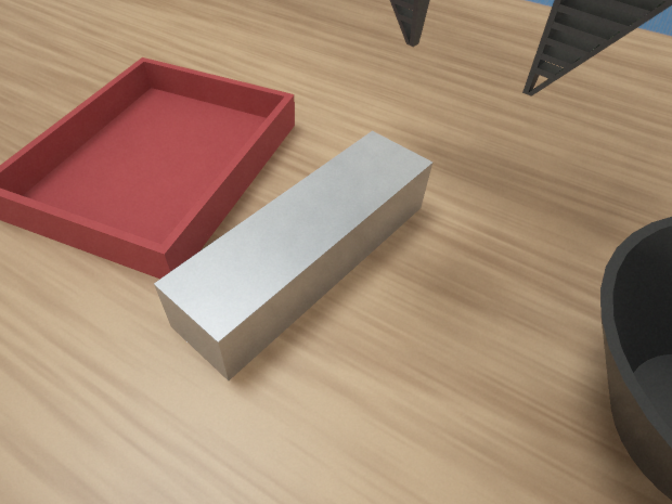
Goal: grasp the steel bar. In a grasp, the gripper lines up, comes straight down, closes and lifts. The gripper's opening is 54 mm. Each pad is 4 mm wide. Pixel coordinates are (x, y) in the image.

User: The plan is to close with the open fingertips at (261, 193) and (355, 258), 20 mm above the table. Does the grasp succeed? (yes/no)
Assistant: yes
